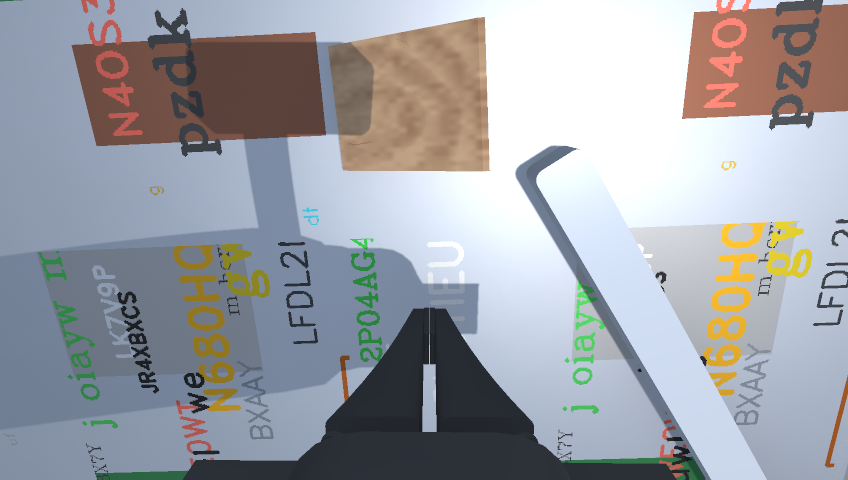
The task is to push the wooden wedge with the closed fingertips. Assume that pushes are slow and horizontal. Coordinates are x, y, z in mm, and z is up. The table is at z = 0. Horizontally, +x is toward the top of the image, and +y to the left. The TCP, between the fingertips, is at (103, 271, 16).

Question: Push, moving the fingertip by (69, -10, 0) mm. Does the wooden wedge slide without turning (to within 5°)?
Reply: No
